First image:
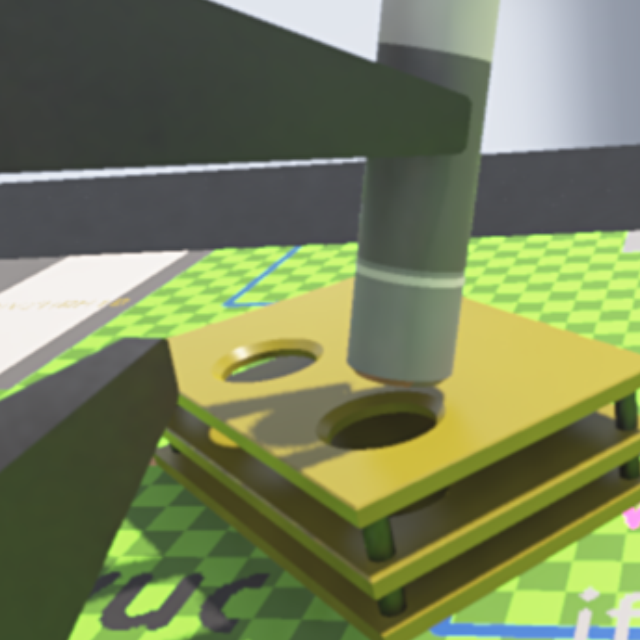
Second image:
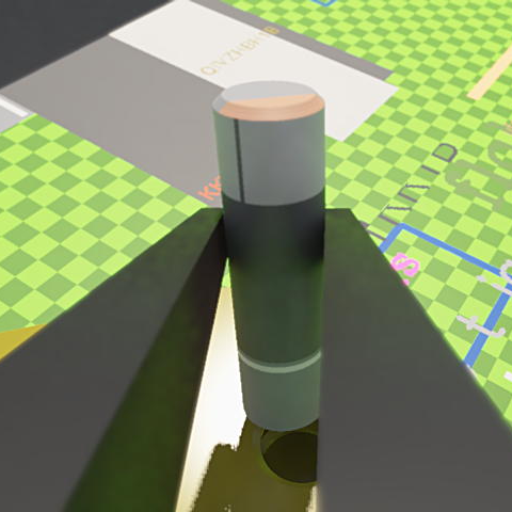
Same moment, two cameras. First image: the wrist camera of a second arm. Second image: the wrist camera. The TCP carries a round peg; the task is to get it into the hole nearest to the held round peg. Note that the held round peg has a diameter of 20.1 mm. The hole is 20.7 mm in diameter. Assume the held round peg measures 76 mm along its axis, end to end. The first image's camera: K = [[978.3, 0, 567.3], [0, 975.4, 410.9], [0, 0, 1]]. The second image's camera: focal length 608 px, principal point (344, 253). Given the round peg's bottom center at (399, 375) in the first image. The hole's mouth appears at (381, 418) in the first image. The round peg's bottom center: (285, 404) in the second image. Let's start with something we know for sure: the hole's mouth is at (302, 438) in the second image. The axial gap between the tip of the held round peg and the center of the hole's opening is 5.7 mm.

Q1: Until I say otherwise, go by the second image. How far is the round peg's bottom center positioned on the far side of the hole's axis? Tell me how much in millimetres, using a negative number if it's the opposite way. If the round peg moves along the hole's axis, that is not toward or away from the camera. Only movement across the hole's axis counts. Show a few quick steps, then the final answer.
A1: The second image: bottom at (285, 404), hole at (302, 438)
The first image: bottom at (399, 375), hole at (381, 418)
Let g be the gap along the axis, d the offset away from the second image's camera, and s the offset to the right in the second image
s ≈ -4.9 mm
In the second image it looks 7.3 mm out along the axis: 0.42 g + 0.91 d + 0.03 s = 7.3
In the first image it looks 7.6 mm out along the axis: 0.9 g + 0.06 d - 0.42 s = 7.6
Solving: g = 5.8 mm, d = 5.5 mm
So: 5.5

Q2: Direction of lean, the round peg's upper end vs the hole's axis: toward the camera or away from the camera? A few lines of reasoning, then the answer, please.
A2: If it were straight, the round peg would be seen about 28° from end-on
It's seen about 45° from end-on
Its upper end leans 45 - 28 = 17° away from the camera, so its bottom points toward the camera
So: Away

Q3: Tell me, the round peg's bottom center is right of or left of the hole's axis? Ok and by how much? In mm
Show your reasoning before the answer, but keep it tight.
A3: Bottom at (285, 404), hole at (302, 438)
Gap along the axis ≈ 5.7 mm
Pushed straight in, it lands at (284, 415)
Its miss has a component of 19.8 px left
Scale that way ≈ 4.07 px/mm
Offset = 19.8 / 4.07 = 4.9 mm
So: Left, 4.9 mm

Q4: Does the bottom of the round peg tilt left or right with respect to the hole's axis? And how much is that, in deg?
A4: Right, 5 degrees
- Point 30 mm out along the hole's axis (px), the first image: (351, 266)
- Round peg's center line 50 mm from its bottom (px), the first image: (429, 104)
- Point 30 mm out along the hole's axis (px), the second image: (309, 374)
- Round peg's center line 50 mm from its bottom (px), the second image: (275, 222)
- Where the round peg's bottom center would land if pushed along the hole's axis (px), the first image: (403, 401)
